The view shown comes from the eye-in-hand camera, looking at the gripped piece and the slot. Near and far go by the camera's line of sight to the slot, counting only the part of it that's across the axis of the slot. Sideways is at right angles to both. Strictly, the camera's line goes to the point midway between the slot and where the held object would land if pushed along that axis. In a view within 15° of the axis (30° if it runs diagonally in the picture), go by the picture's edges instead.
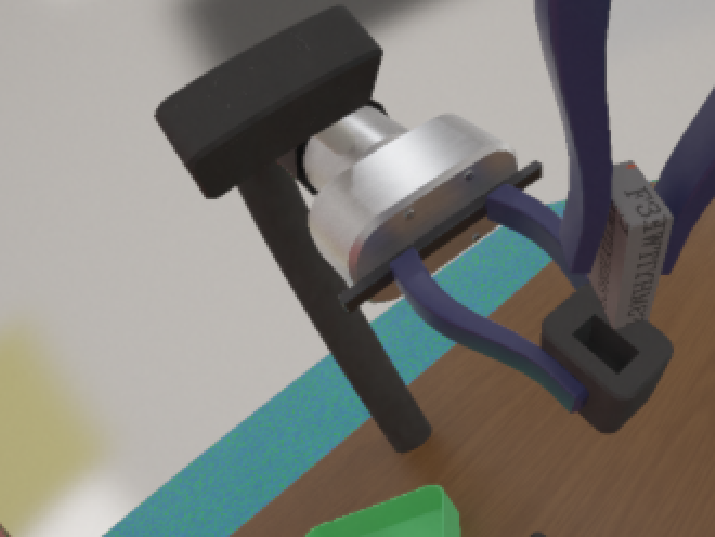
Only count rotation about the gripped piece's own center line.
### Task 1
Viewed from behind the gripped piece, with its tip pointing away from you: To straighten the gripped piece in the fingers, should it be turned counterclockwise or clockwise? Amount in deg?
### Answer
clockwise, 10°
